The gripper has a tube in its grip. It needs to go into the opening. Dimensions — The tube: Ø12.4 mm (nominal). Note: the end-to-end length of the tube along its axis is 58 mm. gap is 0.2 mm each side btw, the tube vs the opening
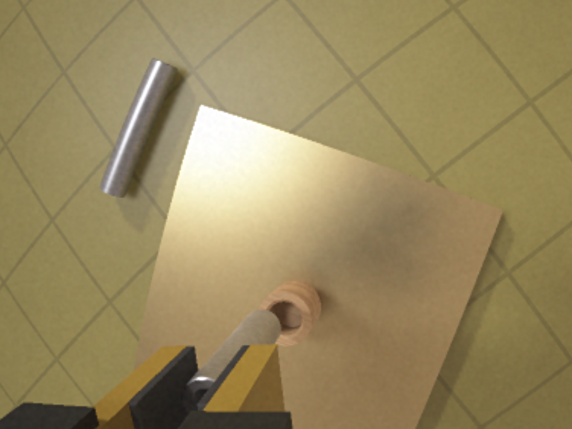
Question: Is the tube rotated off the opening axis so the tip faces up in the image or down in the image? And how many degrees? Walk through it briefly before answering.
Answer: Tip at (262, 327)
10 mm back along its center line: (255, 337)
If it were straight, that would be at (253, 336)
The difference has a component of 0.3 px down in the image
At about 3.12 px/mm, that's 0.3 / 3.12 = 0.1 mm
Its back end leans asin(0.1 / 10) = 1° that way, so its tip points up in the image
=> 1° up
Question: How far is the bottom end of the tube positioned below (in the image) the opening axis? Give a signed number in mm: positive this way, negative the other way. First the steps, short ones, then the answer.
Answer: Tip at (262, 327), opening at (284, 319)
Gap along the axis ≈ 18.7 mm
Pushed straight in, it lands at (276, 312)
Its miss has a component of 6.3 px up in the image
Scale that way ≈ 2.7 px/mm
Offset = 6.3 / 2.7 = 2.3 mm
=> -2.3
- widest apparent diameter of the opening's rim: 35 px
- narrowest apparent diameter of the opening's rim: 33 px
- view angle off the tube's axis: 22°
